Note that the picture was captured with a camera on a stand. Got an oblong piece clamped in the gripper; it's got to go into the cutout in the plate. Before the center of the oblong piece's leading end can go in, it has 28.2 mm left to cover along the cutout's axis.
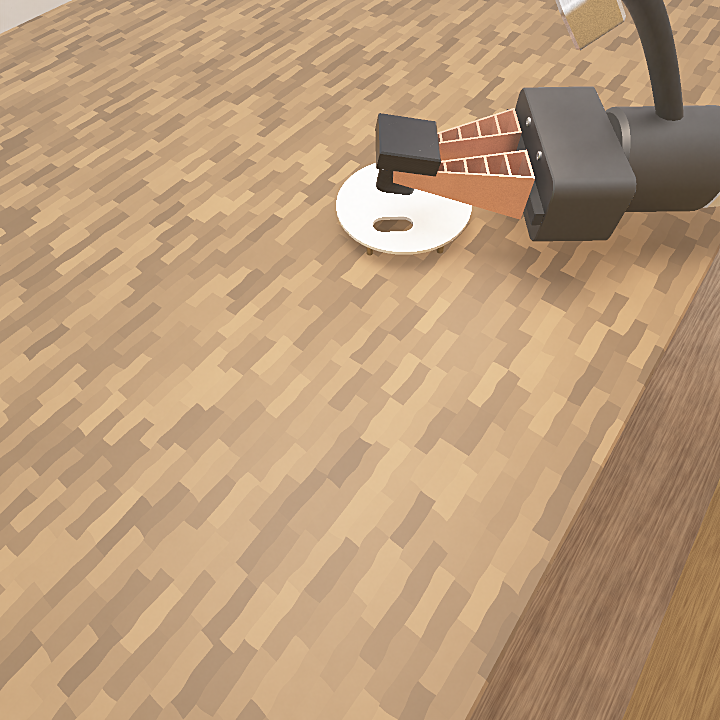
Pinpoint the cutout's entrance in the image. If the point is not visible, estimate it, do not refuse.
[392, 224]

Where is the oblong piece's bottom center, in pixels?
[394, 187]

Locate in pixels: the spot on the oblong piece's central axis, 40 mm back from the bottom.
[409, 136]

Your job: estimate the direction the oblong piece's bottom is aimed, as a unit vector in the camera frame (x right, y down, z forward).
[-0.16, 0.48, 0.86]

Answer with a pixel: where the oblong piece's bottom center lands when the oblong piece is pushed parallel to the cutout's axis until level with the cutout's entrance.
[393, 218]

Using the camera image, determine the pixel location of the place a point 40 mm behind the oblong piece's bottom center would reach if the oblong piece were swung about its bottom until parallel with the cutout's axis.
[396, 134]

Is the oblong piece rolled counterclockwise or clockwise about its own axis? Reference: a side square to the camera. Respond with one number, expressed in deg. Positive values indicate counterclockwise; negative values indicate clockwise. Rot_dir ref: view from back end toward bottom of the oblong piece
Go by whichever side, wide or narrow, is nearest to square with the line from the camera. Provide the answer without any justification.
13

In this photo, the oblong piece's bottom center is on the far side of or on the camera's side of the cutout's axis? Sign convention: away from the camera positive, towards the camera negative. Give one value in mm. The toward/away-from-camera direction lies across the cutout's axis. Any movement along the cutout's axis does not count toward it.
5.9

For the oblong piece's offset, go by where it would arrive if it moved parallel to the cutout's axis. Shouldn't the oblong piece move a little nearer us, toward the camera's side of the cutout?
Yes

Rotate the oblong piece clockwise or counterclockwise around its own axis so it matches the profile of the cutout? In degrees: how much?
0°

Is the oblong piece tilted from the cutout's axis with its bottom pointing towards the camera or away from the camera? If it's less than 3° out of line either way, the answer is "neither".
neither

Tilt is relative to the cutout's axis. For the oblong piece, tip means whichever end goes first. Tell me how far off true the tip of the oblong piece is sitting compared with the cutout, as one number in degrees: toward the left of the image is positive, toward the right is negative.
11°

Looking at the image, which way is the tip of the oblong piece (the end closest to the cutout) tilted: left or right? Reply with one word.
left
